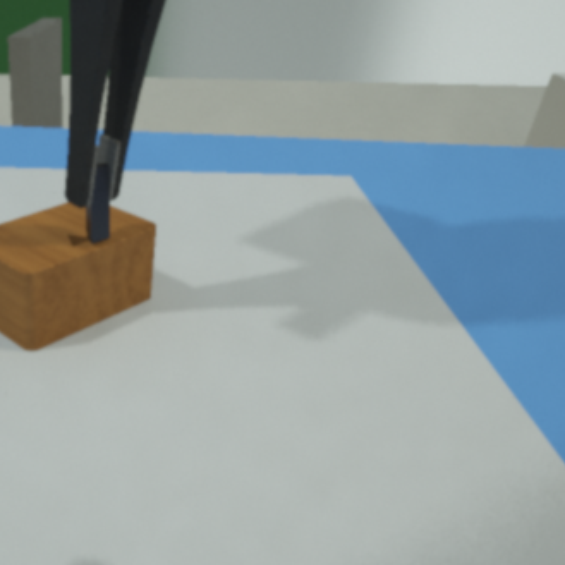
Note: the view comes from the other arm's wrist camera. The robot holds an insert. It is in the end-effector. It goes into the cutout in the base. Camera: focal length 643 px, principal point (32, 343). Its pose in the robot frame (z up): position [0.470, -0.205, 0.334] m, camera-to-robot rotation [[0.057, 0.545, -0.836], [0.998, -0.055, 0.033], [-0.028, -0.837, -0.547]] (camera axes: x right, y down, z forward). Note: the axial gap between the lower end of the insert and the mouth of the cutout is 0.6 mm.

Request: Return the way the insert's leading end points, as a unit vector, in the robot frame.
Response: [0.13, 0.02, -0.99]
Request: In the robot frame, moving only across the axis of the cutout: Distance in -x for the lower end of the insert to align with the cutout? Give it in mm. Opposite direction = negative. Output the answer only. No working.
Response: 3.0
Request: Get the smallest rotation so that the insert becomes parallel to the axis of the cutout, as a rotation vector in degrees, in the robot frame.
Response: [-1, 8, 0]
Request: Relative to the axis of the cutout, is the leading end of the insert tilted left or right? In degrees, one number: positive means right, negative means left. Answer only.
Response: 2
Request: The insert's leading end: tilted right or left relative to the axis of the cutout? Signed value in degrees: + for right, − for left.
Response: 2
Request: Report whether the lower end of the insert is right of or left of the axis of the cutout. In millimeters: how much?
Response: Right, 6.0 mm
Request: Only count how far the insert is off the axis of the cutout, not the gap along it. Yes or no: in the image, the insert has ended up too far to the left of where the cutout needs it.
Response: No
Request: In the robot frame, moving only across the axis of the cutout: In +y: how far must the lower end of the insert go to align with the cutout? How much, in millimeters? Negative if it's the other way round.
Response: -5.7
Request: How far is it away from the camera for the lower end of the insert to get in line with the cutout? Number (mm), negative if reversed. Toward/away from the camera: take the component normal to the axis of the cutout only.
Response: 2.2
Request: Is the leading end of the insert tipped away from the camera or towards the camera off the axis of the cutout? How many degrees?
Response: Towards, 7°
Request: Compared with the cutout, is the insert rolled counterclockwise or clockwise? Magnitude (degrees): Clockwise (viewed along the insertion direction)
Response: Can't tell exactly from this view: probably between 7° clockwise and 26° counterclockwise. I'd look again from closer, or from another side.
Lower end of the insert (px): (95, 240)
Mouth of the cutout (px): (78, 239)
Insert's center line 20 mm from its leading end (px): (95, 182)
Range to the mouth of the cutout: 22.8 cm
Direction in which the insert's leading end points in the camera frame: [0.06, 0.90, 0.43]
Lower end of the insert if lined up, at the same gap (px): (78, 238)
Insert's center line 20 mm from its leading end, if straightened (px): (97, 184)
